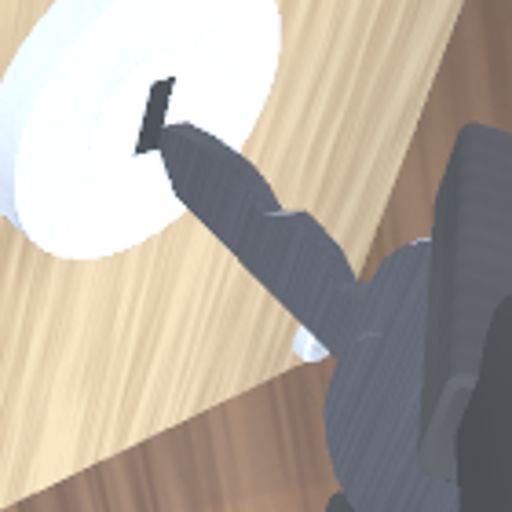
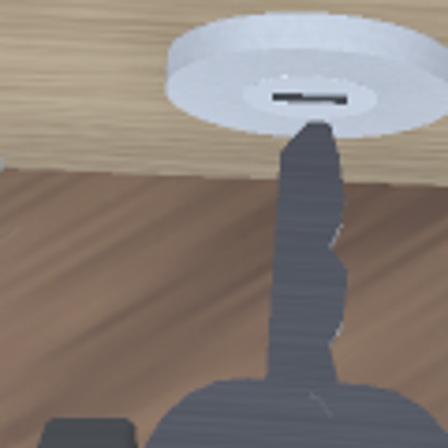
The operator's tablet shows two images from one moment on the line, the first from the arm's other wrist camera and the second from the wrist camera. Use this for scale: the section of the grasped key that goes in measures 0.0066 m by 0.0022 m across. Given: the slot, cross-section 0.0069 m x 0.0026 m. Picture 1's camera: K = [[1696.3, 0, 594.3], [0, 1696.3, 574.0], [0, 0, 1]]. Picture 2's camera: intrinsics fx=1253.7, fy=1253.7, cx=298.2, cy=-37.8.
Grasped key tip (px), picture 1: (172, 134)
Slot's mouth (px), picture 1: (154, 116)
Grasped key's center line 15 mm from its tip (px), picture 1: (298, 259)
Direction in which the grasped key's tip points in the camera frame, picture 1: [-0.68, -0.68, 0.26]
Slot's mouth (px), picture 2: (310, 98)
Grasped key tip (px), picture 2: (318, 126)
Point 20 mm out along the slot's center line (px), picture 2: (301, 321)
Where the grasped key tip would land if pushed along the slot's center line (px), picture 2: (319, 94)
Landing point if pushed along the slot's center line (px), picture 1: (143, 110)
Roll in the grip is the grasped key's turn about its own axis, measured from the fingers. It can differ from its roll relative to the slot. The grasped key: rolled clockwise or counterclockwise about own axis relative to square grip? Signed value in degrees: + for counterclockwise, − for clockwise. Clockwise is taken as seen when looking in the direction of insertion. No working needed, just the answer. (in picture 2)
0
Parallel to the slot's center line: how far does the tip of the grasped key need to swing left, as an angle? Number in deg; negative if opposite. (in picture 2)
1
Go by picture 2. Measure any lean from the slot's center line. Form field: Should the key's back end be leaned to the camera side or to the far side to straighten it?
The back end should be leaned 6° to the far side.
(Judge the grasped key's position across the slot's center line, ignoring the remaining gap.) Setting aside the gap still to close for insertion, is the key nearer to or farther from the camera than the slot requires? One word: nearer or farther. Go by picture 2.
nearer
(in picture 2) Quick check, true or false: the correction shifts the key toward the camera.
False
